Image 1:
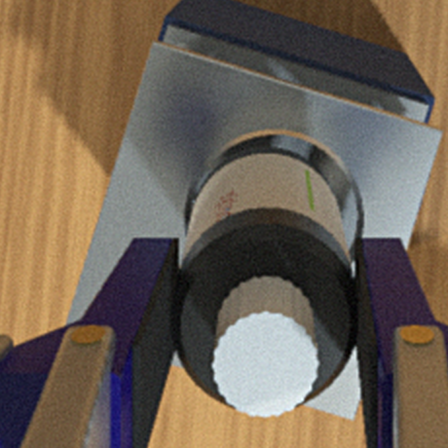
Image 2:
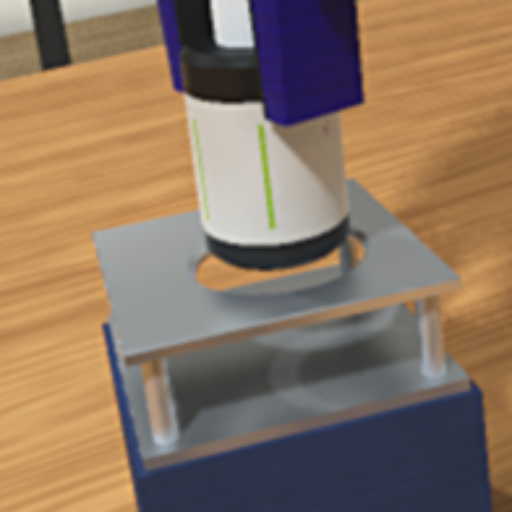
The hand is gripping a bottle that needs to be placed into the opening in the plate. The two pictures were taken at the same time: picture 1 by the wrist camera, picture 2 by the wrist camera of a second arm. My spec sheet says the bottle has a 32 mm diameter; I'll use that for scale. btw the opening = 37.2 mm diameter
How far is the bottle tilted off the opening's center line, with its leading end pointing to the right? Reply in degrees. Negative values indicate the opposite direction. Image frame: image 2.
-1

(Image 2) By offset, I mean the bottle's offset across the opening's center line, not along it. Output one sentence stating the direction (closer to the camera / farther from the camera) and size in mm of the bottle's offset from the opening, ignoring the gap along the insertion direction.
The bottle is 2.2 mm farther from the camera.

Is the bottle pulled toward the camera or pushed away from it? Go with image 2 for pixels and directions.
pushed

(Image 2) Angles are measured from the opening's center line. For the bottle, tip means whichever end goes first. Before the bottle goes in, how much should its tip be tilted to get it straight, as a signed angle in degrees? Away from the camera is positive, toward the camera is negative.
-2°

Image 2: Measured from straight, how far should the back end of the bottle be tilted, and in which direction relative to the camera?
2°, away from the camera
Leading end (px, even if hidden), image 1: [265, 216]
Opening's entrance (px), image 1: [274, 219]
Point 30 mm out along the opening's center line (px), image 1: [269, 281]
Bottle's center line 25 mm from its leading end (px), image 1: [265, 266]
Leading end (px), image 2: [278, 242]
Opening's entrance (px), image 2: [278, 253]
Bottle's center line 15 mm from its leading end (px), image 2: [271, 179]
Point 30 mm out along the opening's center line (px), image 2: [260, 123]
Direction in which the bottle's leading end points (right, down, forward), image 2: [0.11, 0.94, 0.32]
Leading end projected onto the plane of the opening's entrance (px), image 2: [279, 249]
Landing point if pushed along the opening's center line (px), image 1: [266, 213]
